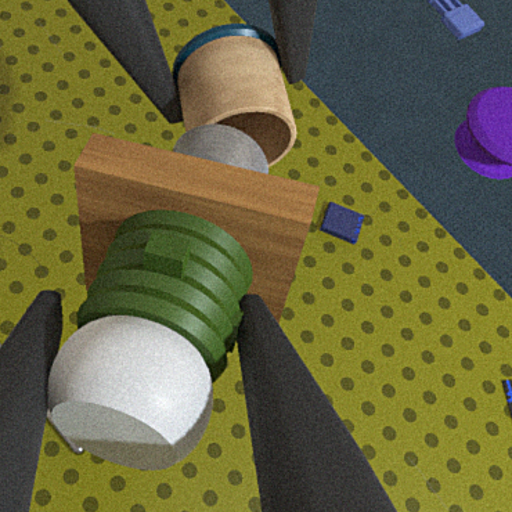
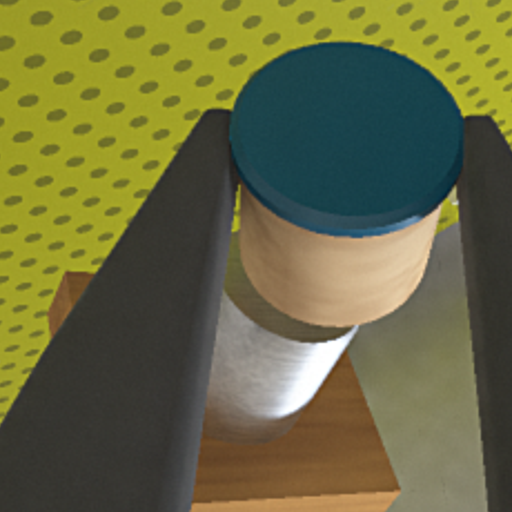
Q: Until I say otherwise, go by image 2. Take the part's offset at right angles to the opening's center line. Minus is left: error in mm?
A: -7.1 mm

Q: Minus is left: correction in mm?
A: 7.1 mm

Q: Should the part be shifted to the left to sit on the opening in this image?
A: No

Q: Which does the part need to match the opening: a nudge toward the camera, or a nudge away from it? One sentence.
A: It needs a nudge away from the camera.

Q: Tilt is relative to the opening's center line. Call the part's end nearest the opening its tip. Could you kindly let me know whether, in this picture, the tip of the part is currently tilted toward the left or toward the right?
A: The tip is tilted toward the right.

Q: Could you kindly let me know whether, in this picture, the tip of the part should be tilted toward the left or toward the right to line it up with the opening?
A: The tip should be tilted toward the left.

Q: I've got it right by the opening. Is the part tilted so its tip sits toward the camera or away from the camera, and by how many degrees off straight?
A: Tip away from the camera, 18.0°
